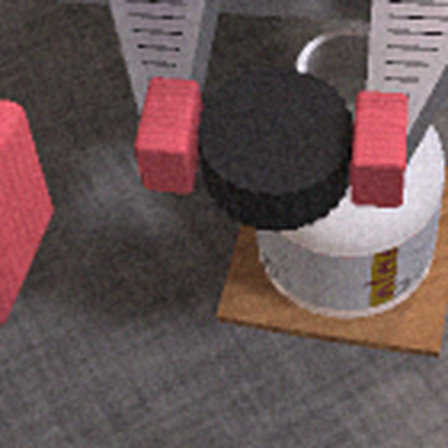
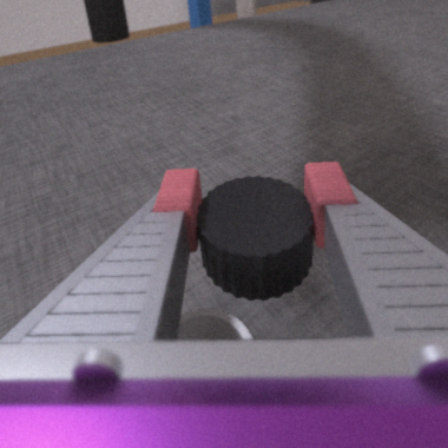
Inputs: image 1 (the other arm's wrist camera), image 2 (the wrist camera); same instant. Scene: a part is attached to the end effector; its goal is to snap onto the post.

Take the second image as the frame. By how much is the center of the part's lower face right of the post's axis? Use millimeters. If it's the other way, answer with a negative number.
12.8

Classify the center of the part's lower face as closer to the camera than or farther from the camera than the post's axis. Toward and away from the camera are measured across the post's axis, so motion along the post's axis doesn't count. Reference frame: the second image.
farther

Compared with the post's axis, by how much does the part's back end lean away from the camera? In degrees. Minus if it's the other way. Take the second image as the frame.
0

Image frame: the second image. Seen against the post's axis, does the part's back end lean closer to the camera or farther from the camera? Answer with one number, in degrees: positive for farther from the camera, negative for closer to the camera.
0

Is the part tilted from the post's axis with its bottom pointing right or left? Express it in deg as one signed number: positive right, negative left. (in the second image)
0

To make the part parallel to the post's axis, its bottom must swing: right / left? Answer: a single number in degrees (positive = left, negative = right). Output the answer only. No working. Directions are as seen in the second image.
0
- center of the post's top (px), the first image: (349, 68)
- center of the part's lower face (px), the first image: (278, 167)
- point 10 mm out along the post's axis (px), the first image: (350, 32)
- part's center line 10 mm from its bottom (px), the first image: (275, 133)
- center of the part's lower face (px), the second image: (256, 250)
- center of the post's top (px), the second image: (201, 360)
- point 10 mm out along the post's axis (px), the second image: (194, 319)
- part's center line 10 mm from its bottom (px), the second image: (254, 215)
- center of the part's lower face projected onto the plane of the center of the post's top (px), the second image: (256, 252)
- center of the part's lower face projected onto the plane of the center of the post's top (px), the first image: (278, 169)
